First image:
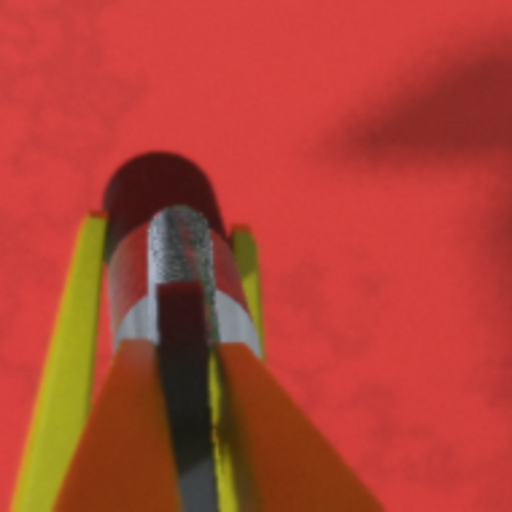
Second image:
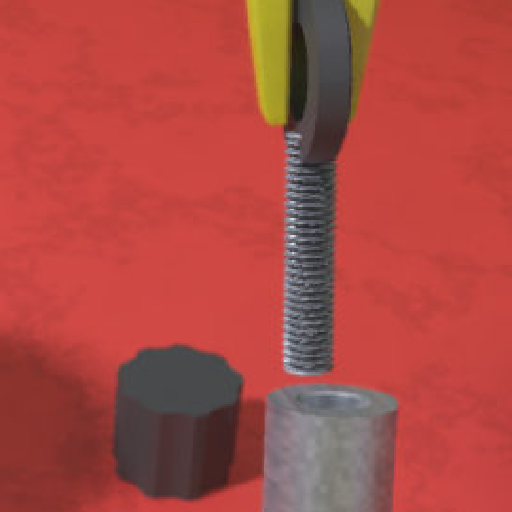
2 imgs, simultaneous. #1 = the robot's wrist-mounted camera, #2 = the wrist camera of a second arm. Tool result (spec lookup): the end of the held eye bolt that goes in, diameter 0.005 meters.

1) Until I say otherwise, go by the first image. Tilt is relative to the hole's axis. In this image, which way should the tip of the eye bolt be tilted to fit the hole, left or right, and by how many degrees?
Left, 3.5 degrees
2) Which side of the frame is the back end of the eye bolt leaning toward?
Left
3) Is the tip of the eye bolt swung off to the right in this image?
Yes.
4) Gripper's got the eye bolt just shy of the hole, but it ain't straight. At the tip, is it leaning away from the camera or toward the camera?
Toward
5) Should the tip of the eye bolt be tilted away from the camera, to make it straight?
Yes
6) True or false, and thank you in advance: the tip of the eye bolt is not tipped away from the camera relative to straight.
True
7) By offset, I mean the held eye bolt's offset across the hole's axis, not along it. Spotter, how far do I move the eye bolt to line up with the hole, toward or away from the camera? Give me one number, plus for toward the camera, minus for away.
-10.0 mm
